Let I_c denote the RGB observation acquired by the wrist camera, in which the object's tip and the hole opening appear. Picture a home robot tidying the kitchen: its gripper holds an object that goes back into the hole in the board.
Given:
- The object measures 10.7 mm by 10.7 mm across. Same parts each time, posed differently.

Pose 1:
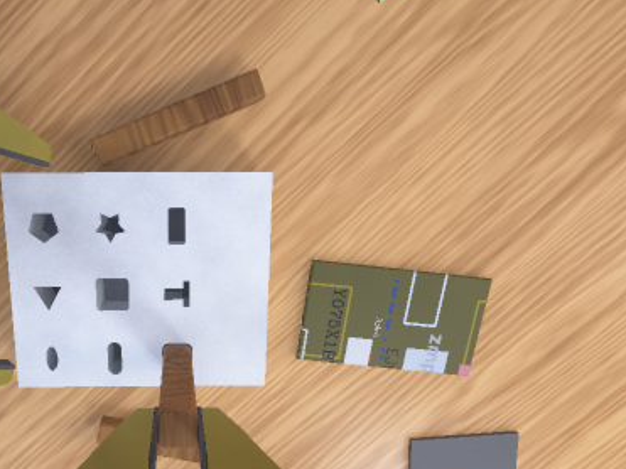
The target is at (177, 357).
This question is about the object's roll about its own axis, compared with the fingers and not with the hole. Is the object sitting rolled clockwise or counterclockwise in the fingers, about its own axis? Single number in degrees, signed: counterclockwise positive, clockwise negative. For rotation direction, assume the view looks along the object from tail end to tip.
0
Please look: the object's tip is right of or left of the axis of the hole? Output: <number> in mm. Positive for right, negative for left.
0.0
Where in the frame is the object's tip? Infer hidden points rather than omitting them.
(177, 358)

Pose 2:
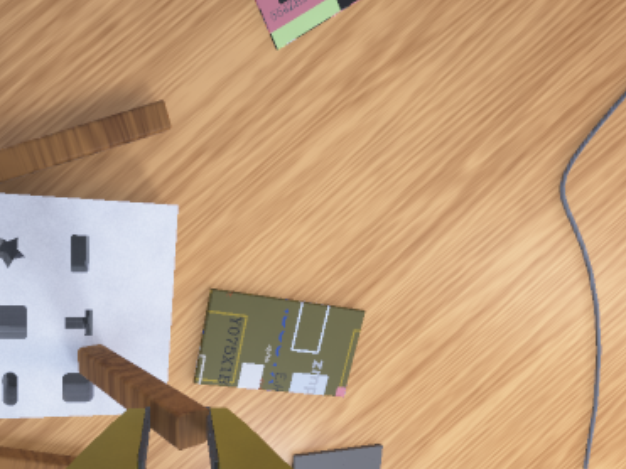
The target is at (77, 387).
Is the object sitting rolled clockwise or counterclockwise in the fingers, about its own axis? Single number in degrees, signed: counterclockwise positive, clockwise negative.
-1
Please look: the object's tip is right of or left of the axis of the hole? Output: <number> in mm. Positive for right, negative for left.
6.7
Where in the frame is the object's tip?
(90, 358)

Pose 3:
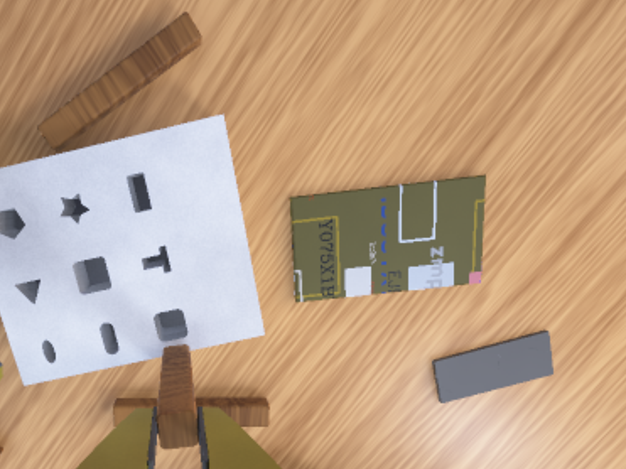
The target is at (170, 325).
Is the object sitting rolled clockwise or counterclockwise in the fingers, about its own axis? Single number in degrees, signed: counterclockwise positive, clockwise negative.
6
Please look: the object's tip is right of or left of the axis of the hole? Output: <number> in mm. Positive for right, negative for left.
3.6
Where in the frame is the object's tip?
(177, 358)

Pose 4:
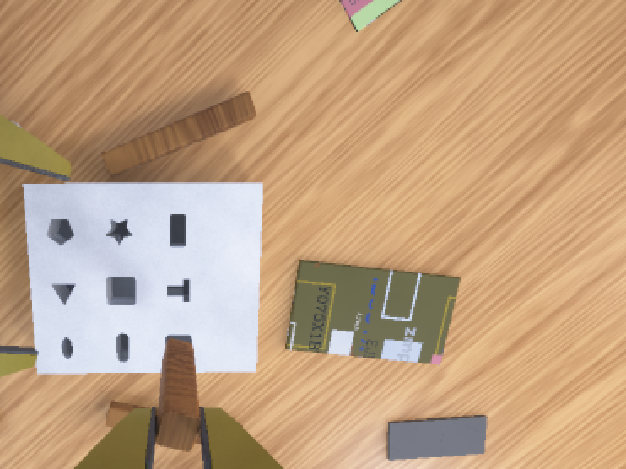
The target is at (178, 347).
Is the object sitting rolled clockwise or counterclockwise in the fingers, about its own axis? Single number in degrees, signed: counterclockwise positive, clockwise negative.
-15
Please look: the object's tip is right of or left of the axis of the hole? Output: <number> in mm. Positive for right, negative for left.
-0.4
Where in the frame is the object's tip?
(177, 352)

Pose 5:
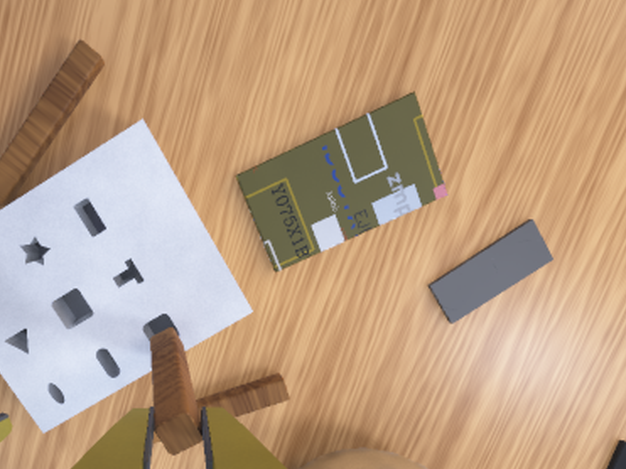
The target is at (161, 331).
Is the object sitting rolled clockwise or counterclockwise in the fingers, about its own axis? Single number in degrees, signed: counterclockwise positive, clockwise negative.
28
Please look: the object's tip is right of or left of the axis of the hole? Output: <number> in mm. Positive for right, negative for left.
2.3
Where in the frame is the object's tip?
(166, 342)

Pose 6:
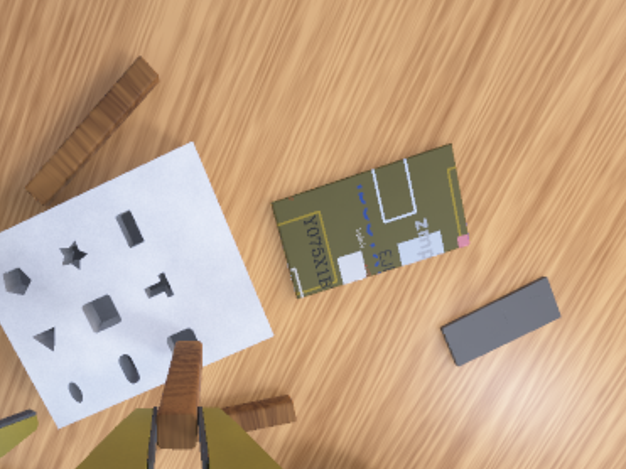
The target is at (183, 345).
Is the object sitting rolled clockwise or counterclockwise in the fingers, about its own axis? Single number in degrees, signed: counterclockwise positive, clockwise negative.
1
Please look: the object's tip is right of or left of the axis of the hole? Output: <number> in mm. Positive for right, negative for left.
1.8
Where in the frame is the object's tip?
(189, 353)

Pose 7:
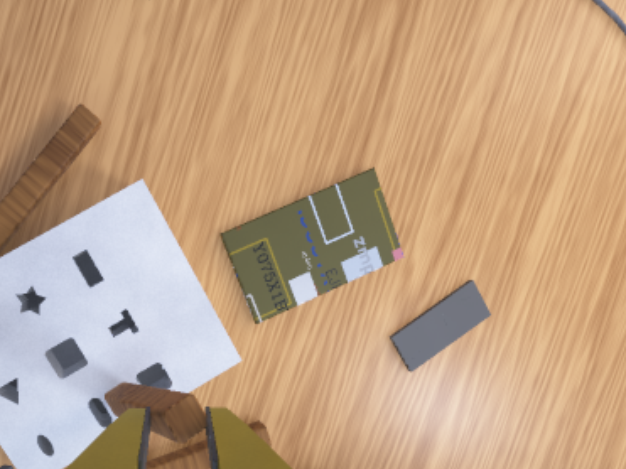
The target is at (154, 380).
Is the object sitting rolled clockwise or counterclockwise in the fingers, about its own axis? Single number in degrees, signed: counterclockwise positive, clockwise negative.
31
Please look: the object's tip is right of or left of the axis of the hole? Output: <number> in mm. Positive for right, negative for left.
-13.8
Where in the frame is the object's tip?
(120, 399)

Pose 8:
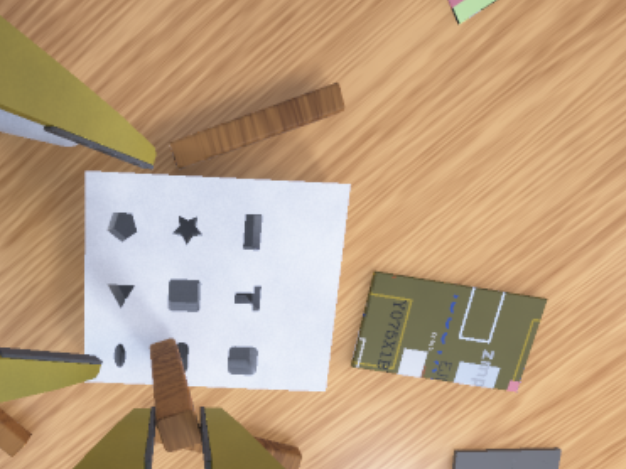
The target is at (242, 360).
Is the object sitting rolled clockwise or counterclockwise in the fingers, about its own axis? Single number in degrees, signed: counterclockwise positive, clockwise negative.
16
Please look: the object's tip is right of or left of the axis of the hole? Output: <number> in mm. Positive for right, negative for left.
-29.9
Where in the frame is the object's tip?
(165, 353)
